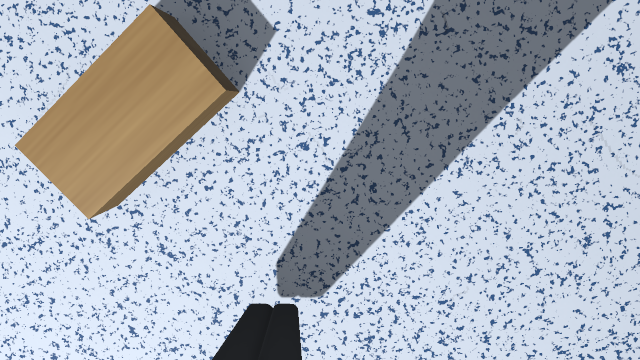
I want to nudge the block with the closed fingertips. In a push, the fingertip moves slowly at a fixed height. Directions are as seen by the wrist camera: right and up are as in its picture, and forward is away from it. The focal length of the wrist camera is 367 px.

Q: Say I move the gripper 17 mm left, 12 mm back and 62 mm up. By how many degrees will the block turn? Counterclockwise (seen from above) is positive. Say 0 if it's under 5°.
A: 26

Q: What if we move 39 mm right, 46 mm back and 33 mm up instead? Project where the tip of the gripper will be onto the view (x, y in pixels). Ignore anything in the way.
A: [483, 222]
